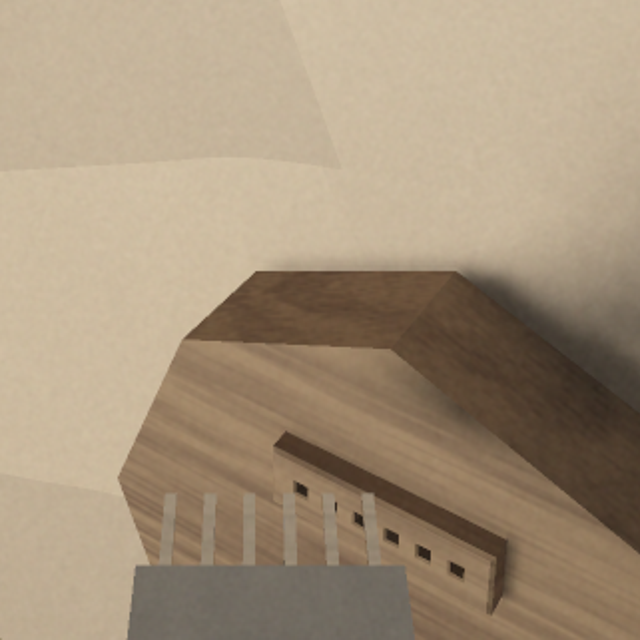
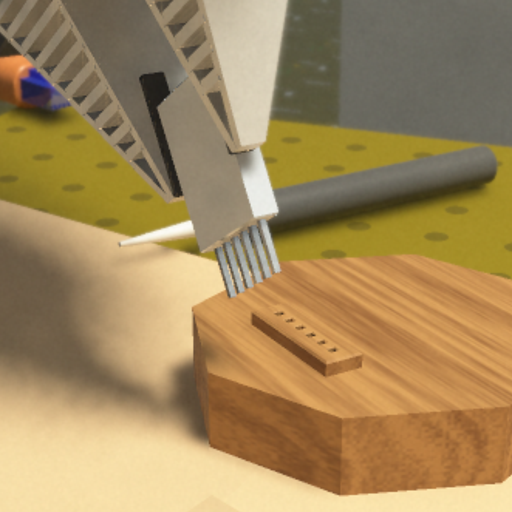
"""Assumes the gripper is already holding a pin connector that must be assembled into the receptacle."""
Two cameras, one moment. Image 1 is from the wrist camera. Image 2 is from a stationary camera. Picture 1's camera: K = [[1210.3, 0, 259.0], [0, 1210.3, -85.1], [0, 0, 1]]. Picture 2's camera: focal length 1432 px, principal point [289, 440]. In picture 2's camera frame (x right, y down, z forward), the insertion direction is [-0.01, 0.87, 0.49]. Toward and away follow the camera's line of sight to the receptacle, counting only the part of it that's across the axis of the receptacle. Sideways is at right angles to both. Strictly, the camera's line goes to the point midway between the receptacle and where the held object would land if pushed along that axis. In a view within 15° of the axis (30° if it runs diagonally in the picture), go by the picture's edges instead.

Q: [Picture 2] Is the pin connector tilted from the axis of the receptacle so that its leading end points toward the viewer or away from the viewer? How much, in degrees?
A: toward, 30 degrees
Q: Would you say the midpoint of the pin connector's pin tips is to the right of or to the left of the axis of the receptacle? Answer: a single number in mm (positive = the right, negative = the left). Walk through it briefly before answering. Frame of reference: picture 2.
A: Leading end at [254, 285], receptacle at [305, 330]
Gap along the axis ≈ 12.9 mm
Pushed straight in, it lands at [254, 356]
Its miss has a component of 50.7 px to the left
Scale that way ≈ 5.82 px/mm
Offset = 50.7 / 5.82 = 8.7 mm
Final answer: -8.7
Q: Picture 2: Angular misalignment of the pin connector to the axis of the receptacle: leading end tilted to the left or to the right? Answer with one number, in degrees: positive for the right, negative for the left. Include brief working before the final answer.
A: Leading end at [254, 285]
30 mm back along its center line: [201, 111]
If it were straight, that would be at [252, 106]
The difference has a component of 54.4 px to the left
At about 6.29 px/mm, that's 54.4 / 6.29 = 8.6 mm
Its back end leans asin(8.6 / 30) = 17° that way, so its leading end points to the right
Final answer: 17
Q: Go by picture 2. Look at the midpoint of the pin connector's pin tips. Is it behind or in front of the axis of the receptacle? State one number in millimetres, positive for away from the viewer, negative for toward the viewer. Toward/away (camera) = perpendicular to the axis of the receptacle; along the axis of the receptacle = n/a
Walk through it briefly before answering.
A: Picture 2: leading end at [254, 285], receptacle at [305, 330]
Picture 1: leading end at [269, 497], receptacle at [375, 529]
Let g be the gap along the axis, d the offset away from picture 2's camera, and s the offset to the right in picture 2
s ≈ -8.7 mm
In picture 2 it looks 7.3 mm out along the axis: 0.91 g + 0.42 d + 0.01 s = 7.3
In picture 1 it looks -8.8 mm across the axis (right is positive): 0.99 d - 0.15 s = -8.8
Solving: g = 12.8 mm, d = -10.2 mm
Final answer: -10.2
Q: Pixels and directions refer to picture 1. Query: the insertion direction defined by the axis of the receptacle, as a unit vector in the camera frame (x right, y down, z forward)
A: [0.56, -0.29, 0.78]
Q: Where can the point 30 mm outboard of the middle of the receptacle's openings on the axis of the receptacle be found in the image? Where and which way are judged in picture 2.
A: [307, 165]
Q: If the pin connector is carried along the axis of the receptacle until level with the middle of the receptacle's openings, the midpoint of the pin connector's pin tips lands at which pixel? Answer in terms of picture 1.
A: [341, 410]
